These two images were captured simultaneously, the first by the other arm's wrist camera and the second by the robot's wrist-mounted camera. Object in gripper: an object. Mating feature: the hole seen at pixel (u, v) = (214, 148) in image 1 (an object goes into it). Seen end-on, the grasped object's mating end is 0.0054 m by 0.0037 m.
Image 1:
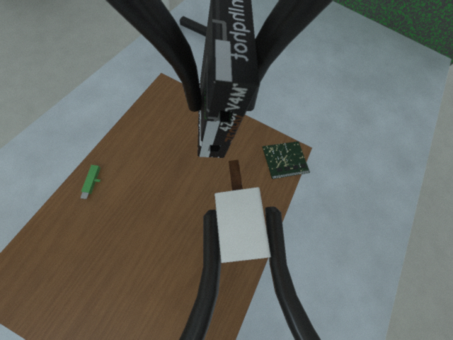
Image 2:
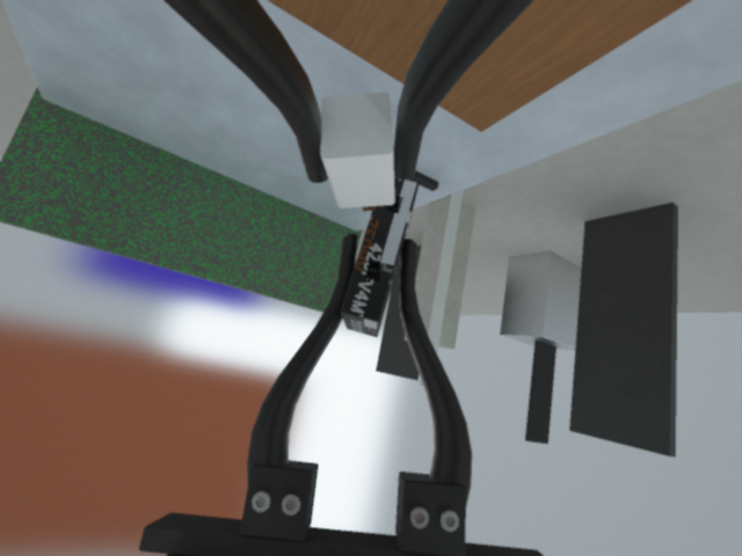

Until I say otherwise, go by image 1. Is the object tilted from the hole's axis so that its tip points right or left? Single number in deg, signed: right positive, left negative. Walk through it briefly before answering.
Tip at (234, 162)
30 mm back along its center line: (244, 245)
If it were straight, that would be at (237, 246)
The difference has a component of 7.4 px right
At about 2.99 px/mm, that's 7.4 / 2.99 = 2.5 mm
Its tail end leans asin(2.5 / 30) = 5° that way, so its tip points left
=> -5

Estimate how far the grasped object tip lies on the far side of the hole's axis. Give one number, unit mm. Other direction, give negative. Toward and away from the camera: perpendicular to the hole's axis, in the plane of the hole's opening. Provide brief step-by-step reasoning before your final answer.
Image 1: tip at (234, 162), hole at (214, 148)
Image 2: tip at (369, 203), hole at (394, 203)
Let g be the gap along the axis, d the offset away from image 1's camera, and s the offset to the right in image 1
s ≈ 7.7 mm
In image 1 it looks 5.3 mm out along the axis: 0.9 g + 0.42 d - 0.02 s = 5.3
In image 2 it looks -0.9 mm out along the axis: 0.47 g + 0.88 d - 0.05 s = -0.9
Solving: g = 8.4 mm, d = -5.1 mm
=> -5.1

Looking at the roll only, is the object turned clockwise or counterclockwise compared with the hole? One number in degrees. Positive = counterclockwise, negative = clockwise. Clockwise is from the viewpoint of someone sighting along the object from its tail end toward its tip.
18
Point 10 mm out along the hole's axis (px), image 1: (214, 171)
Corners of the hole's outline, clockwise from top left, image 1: (209, 145), (220, 145), (218, 152), (207, 151)
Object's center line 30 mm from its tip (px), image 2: (358, 137)
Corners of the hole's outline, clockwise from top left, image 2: (390, 193), (403, 196), (398, 213), (385, 209)
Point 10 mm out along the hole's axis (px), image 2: (396, 187)
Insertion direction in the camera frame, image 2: [0.00, 0.28, 0.96]
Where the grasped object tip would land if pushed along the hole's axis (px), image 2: (369, 215)
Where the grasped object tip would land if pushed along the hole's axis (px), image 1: (233, 142)
